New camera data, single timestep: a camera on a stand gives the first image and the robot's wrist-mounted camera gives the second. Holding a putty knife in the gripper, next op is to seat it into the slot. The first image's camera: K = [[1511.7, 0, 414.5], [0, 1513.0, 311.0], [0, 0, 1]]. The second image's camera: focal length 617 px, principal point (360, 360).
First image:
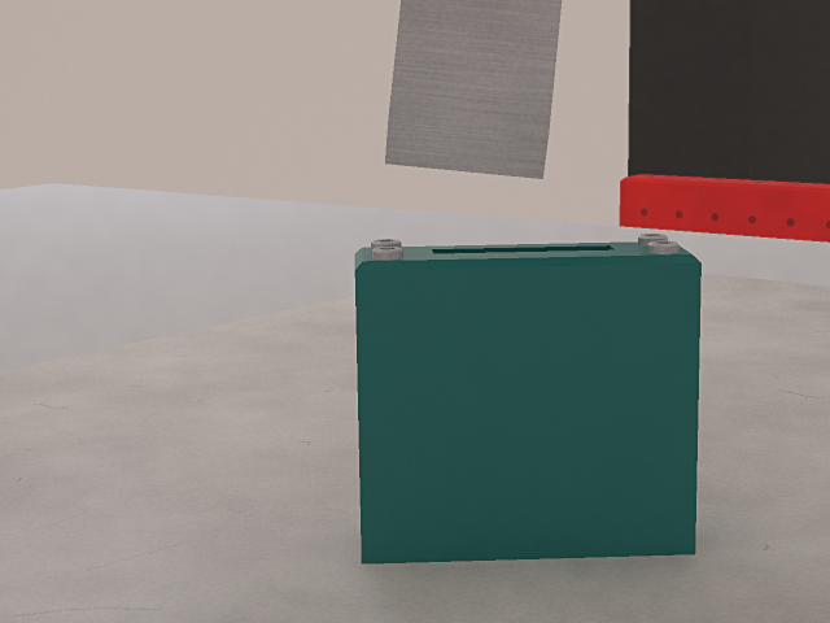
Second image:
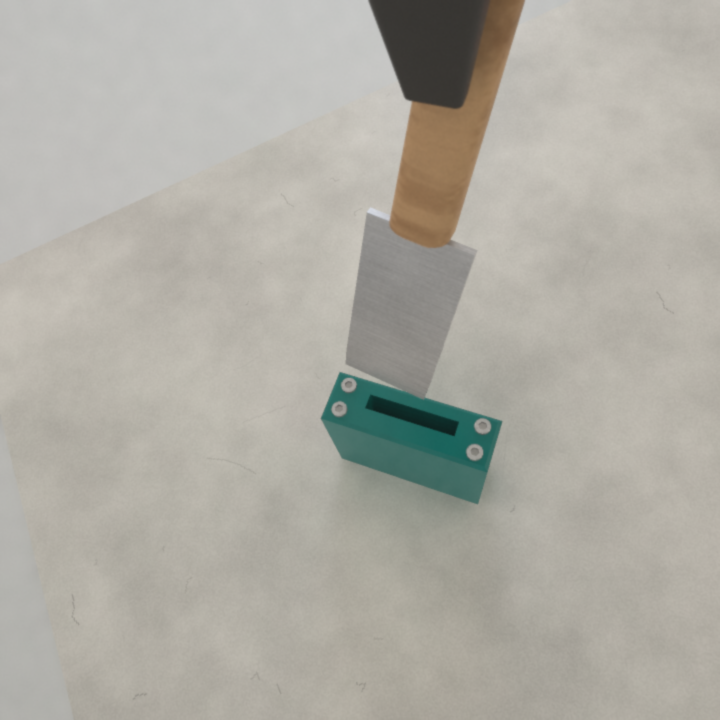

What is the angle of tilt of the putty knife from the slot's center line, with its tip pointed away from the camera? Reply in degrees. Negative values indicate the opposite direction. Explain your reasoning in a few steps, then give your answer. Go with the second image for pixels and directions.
Tip at (384, 380)
50 mm back along its center line: (412, 267)
If it were straight, that would be at (368, 302)
The difference has a component of 32.0 px away from the camera
At about 3.47 px/mm, that's 32.0 / 3.47 = 9.2 mm
Its back end leans asin(9.2 / 50) = 11° that way, so its tip points toward the camera
Answer: -11
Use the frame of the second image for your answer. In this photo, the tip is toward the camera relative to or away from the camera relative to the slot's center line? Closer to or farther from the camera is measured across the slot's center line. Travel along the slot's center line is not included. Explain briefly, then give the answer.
The second image: tip at (384, 380), slot at (411, 414)
The first image: tip at (463, 171), slot at (522, 249)
Let g be the gap along the axis, d the offset away from the second image's camera, and s the offset to the right in the second image
s ≈ -6.7 mm
In the second image it looks 11.7 mm out along the axis: 0.33 g + 0.94 d + 0.05 s = 11.7
In the first image it looks 13.5 mm out along the axis: 0.99 g + 0.12 d + 0.08 s = 13.5
Solving: g = 13.2 mm, d = 8.2 mm
Answer: Away
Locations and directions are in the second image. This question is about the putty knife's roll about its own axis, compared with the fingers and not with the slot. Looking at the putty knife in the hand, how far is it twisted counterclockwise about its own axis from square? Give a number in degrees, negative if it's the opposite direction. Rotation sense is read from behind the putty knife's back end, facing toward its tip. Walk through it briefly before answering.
Across its tip, its midline runs from (346, 363) to (424, 398)
Square in the fingers, that would run from (344, 366) to (425, 394)
So it's rolled about 6° clockwise
Answer: -6
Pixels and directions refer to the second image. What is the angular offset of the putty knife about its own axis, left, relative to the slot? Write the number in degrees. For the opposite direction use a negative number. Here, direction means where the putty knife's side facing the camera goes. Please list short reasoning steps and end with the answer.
Across its tip, its midline runs from (346, 363) to (424, 398)
Matched to the slot, that would run from (344, 365) to (425, 395)
So it's rolled about 5° left
Answer: +5
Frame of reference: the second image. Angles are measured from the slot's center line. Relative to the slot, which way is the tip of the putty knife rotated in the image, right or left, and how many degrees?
Left, 14 degrees
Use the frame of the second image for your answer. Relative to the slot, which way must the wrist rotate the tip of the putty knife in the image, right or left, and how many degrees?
Right, 14 degrees
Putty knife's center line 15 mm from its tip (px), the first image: (472, 85)
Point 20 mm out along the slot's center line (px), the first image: (522, 132)
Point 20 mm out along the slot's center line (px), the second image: (408, 392)
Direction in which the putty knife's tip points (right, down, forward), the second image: [-0.11, 0.60, 0.80]
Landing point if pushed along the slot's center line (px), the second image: (387, 395)
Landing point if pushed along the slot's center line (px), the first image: (464, 247)
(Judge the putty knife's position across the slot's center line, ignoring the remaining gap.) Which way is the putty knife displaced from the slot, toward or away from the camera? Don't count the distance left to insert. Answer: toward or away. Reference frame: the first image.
away
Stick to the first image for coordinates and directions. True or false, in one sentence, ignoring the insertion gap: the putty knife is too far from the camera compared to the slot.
True, it is too far from the camera.
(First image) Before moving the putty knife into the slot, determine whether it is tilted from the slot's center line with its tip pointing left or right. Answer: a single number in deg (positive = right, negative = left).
-6
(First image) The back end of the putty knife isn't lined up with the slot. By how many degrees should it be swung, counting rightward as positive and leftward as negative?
-6°
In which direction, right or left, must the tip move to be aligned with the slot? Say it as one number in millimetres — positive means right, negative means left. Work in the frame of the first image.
+10.0
